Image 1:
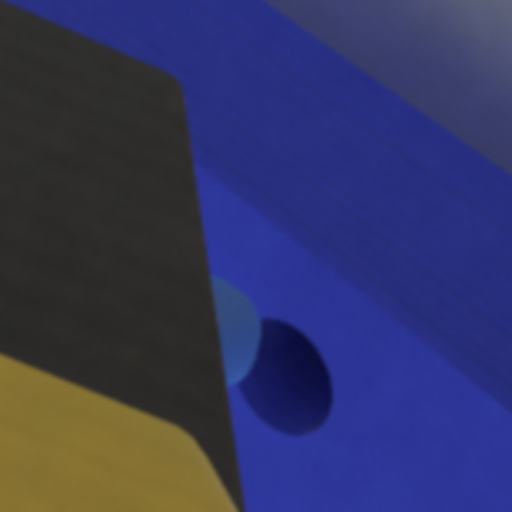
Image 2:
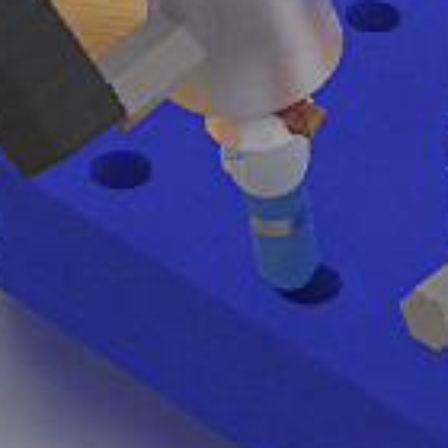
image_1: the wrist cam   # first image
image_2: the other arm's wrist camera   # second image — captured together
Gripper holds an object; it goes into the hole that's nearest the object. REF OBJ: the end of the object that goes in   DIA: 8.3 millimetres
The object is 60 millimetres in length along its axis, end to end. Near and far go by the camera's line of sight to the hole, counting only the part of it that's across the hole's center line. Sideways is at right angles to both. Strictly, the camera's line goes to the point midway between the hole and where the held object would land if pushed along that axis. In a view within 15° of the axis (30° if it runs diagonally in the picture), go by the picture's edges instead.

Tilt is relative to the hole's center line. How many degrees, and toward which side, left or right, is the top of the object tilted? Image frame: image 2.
8 degrees, left
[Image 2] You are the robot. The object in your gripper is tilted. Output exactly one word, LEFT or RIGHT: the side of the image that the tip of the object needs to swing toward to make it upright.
LEFT
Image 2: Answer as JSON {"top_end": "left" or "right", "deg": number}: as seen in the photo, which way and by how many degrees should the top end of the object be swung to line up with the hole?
{"top_end": "right", "deg": 8}
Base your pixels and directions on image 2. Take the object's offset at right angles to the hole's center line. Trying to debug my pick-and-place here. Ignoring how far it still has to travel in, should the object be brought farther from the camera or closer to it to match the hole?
Farther
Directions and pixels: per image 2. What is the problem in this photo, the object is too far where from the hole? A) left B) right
A
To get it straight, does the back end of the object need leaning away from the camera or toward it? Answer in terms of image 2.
Away from the camera
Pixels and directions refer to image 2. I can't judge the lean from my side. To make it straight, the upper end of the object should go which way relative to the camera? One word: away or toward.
away
